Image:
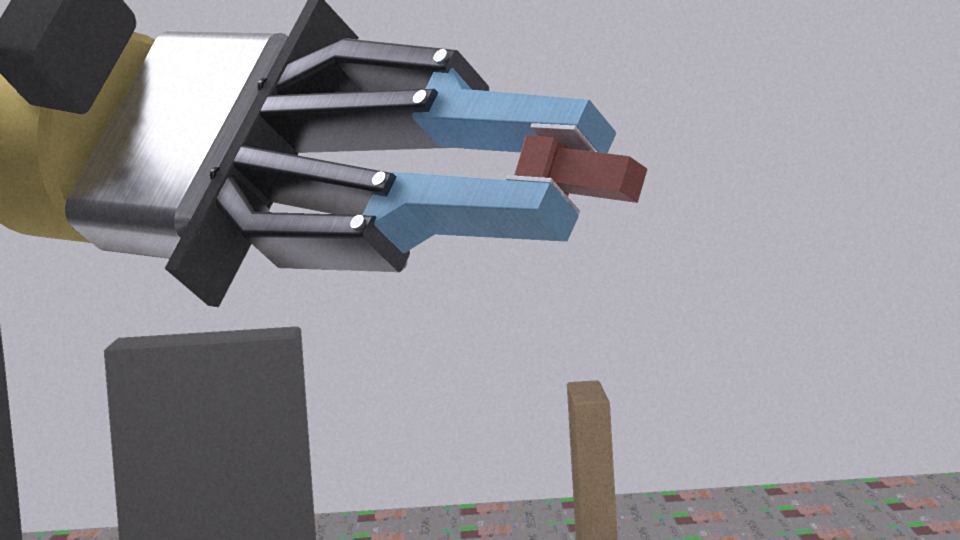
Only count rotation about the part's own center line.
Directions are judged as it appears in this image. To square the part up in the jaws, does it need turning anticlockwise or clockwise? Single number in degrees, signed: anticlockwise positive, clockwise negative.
-14.1
